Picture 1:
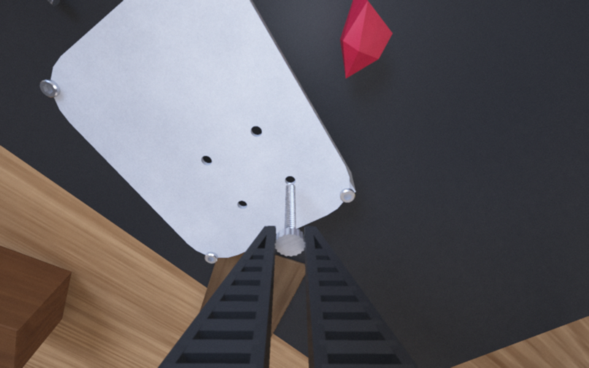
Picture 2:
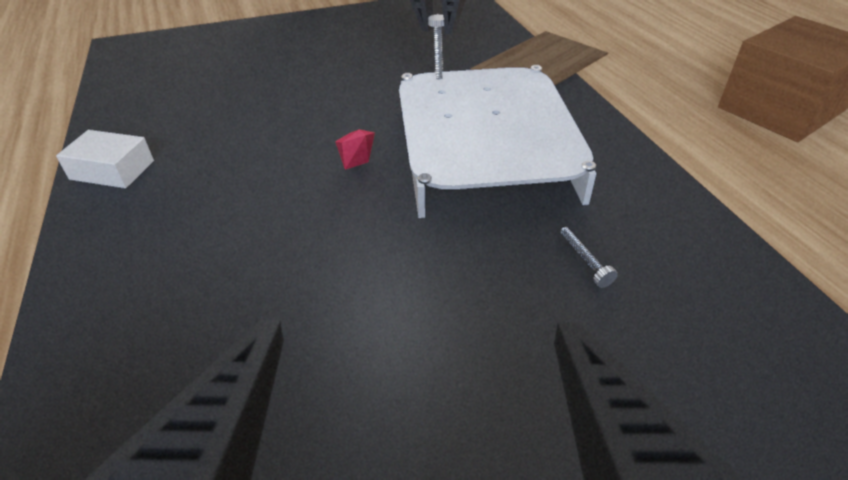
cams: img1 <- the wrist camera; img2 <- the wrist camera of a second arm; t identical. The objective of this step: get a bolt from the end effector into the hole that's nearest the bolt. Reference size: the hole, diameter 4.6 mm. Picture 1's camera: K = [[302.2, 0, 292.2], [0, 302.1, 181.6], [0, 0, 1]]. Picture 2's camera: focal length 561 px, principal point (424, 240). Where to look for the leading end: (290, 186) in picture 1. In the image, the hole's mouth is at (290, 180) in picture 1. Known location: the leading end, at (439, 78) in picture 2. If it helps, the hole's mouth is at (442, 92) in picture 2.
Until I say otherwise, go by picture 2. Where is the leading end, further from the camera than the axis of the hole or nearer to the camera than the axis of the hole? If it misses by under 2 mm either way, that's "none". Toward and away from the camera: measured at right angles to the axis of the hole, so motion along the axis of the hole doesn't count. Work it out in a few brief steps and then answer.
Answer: Picture 2: leading end at (439, 78), hole at (442, 92)
Picture 1: leading end at (290, 186), hole at (290, 180)
Let g be the gap along the axis, d the offset away from picture 2's camera, and s the offset to the right in picture 2
s ≈ -1.5 mm
In picture 2 it looks 7.0 mm out along the axis: 0.88 g + 0.48 d = 7.0
In picture 1 it looks 0.5 mm across the axis (right is positive): 0.51 d - 0.86 s = 0.5
Solving: g = 8.8 mm, d = -1.5 mm
Final answer: none
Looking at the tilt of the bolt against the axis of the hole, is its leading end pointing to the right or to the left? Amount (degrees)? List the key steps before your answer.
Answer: Leading end at (439, 78)
30 mm back along its center line: (437, 23)
If it were straight, that would be at (439, 24)
The difference has a component of 1.8 px to the left
At about 1.95 px/mm, that's 1.8 / 1.95 = 0.9 mm
Its rear end leans asin(0.9 / 30) = 2° that way, so its leading end points to the right
Final answer: 2 degrees right
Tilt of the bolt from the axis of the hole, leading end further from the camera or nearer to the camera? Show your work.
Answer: Leading end at (439, 78)
30 mm back along its center line: (437, 23)
If it were straight, that would be at (439, 24)
The difference has a component of 1.7 px further from the camera
At about 0.79 px/mm, that's 1.7 / 0.79 = 2.2 mm
Its rear end leans asin(2.2 / 30) = 4° that way, so its leading end points nearer to the camera
Final answer: Nearer
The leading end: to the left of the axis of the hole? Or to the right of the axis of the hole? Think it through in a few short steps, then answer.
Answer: Leading end at (439, 78), hole at (442, 92)
Gap along the axis ≈ 8.9 mm
Pushed straight in, it lands at (439, 93)
Its miss has a component of 2.7 px to the left
Scale that way ≈ 1.78 px/mm
Offset = 2.7 / 1.78 = 1.5 mm
Final answer: Left
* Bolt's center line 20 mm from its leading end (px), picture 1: (290, 218)
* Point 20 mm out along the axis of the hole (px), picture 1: (286, 206)
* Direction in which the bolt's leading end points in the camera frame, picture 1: [0.00, -0.54, 0.84]
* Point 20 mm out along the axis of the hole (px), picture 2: (442, 58)
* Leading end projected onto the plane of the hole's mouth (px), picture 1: (291, 176)
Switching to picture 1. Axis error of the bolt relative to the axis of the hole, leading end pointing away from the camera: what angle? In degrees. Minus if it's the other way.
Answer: -3
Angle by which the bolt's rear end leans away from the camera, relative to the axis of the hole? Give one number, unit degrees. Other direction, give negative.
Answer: 3
